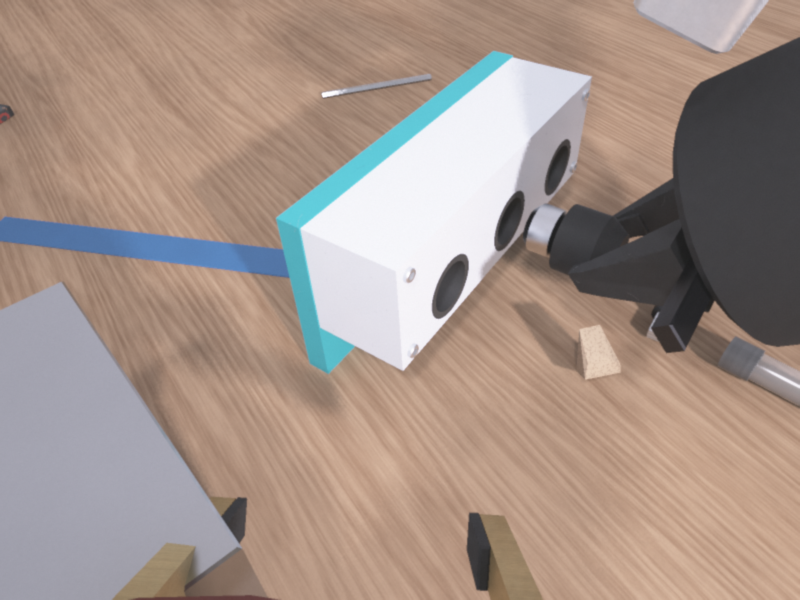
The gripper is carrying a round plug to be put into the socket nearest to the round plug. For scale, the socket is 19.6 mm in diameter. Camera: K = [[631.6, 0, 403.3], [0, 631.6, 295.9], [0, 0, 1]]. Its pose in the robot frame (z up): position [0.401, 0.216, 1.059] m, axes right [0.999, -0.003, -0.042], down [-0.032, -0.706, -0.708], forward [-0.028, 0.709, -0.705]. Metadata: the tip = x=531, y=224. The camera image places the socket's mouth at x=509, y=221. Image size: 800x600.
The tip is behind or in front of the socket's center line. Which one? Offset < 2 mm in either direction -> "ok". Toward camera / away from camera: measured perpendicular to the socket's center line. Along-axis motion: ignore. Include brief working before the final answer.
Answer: Tip at x=531, y=224, socket at x=509, y=221
Gap along the axis ≈ 8.8 mm
Pushed straight in, it lands at x=510, y=217
Its miss has a component of 0.5 px toward the viewer
Scale that way ≈ 0.85 px/mm
Offset = 0.5 / 0.85 = 0.6 mm
Answer: ok
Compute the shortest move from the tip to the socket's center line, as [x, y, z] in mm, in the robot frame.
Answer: [-0.3, -0.5, -1.7]
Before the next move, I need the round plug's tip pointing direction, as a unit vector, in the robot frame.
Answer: [-0.82, 0.57, 0.00]
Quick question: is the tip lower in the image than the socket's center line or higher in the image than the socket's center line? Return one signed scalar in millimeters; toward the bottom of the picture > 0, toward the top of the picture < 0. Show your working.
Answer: Tip at x=531, y=224, socket at x=509, y=221
Gap along the axis ≈ 8.8 mm
Pushed straight in, it lands at x=510, y=217
Its miss has a component of 4.3 px toward the top of the picture
Scale that way ≈ 2.59 px/mm
Offset = 4.3 / 2.59 = 1.7 mm
Answer: -1.7
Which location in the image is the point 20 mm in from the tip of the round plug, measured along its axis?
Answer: x=579, y=242
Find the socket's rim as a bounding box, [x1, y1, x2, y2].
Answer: [497, 197, 521, 244]
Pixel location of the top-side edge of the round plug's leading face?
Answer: x=537, y=208
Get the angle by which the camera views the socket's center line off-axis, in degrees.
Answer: 71
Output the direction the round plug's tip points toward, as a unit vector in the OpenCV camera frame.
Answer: [-0.82, -0.38, 0.43]
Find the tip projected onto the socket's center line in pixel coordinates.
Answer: x=529, y=228
